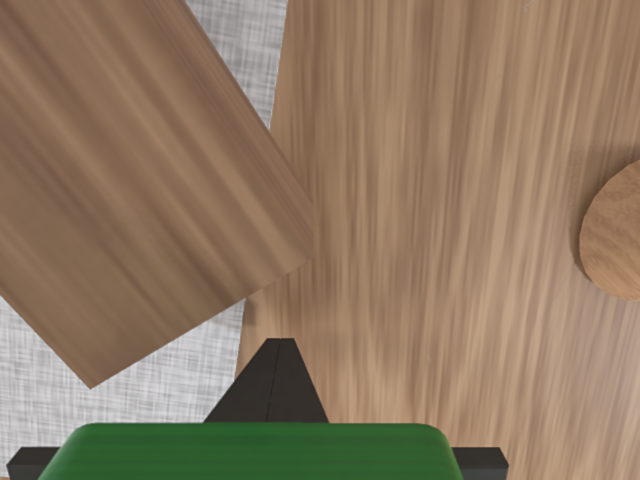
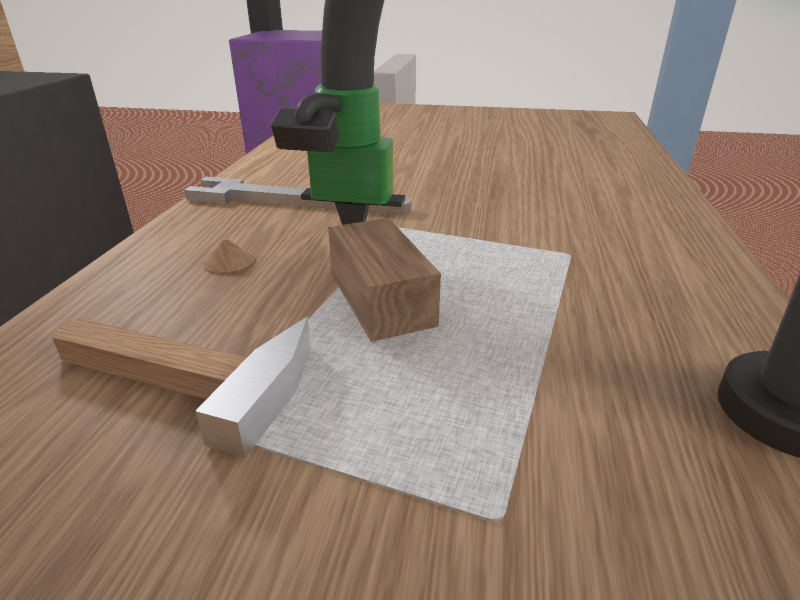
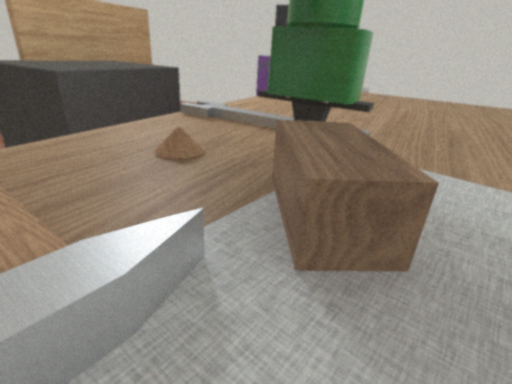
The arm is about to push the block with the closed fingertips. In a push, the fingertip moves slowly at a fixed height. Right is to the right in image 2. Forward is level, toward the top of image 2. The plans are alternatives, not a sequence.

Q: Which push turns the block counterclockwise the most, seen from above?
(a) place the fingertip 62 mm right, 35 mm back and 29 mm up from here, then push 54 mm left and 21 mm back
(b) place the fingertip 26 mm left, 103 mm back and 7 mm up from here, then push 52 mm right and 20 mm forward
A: (a)

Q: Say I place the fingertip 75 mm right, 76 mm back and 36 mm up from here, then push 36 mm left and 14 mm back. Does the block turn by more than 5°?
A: No

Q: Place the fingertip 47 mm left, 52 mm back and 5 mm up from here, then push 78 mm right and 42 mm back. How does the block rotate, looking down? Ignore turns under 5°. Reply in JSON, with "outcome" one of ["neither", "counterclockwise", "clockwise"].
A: {"outcome": "clockwise"}

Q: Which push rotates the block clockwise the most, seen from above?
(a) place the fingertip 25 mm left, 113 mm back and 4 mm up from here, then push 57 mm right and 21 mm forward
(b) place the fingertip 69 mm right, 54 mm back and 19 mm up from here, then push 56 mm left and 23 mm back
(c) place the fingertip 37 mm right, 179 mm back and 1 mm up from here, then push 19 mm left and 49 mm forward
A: (c)

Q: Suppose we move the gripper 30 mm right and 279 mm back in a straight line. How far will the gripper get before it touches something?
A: About 22 mm

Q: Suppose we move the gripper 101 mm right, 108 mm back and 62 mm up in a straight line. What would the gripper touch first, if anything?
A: The block

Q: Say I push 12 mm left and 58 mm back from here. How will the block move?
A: It slides, and turns counterclockwise by about 15° (seen from above).

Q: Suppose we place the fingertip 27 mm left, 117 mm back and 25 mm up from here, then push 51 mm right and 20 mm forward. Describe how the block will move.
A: It slides along with almost no turn.

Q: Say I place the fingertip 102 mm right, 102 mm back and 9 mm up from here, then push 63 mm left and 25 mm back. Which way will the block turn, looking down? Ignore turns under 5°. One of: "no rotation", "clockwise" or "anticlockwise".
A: clockwise

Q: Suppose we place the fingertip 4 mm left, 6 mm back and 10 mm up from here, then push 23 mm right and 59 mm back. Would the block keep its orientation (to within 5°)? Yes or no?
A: Yes
